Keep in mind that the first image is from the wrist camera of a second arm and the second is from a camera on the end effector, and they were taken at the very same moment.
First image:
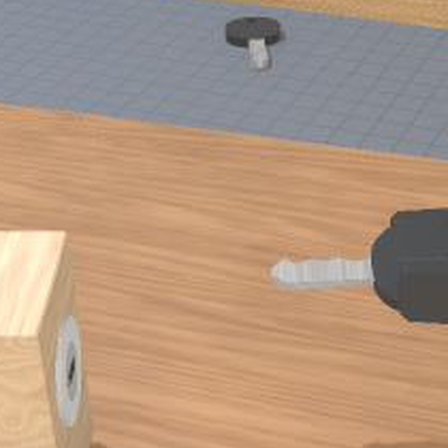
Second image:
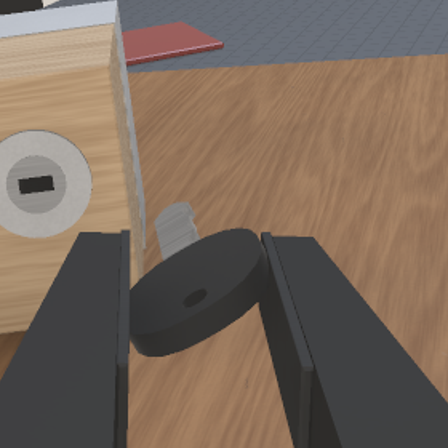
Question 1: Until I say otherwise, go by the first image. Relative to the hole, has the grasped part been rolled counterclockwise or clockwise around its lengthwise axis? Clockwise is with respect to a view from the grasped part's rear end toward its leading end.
counterclockwise
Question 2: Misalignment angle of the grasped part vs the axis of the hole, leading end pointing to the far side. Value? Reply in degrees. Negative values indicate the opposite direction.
-3
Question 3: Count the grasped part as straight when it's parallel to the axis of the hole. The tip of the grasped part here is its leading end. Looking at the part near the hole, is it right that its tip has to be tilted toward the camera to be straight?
No
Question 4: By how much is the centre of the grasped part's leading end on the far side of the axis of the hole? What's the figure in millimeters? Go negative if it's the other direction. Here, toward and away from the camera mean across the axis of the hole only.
20
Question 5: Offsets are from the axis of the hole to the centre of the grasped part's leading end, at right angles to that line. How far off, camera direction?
20 mm too far from the camera.
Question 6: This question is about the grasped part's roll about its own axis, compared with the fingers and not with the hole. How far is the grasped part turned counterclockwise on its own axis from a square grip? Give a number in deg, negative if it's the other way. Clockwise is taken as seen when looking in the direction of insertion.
31
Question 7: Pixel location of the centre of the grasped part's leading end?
(272, 274)
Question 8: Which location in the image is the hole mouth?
(71, 371)
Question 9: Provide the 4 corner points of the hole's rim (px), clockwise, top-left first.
(73, 354), (75, 366), (69, 388), (68, 375)
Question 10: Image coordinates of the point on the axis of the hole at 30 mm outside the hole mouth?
(213, 371)
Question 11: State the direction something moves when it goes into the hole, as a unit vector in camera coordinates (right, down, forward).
[-1.00, 0.00, 0.08]
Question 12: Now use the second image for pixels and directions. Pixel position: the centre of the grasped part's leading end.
(173, 212)
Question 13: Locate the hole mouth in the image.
(36, 184)
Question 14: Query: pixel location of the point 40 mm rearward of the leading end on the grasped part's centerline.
(201, 308)
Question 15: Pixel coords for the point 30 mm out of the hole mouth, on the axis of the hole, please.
(21, 237)
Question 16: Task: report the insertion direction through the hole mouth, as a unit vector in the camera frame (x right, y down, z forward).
[0.00, -0.14, 0.99]
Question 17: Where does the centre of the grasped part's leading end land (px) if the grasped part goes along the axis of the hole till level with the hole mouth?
(166, 142)
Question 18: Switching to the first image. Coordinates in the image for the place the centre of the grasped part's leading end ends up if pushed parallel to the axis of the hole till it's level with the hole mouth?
(87, 275)
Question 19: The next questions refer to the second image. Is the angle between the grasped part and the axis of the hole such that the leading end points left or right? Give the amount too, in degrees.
left, 3°
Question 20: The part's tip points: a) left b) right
a
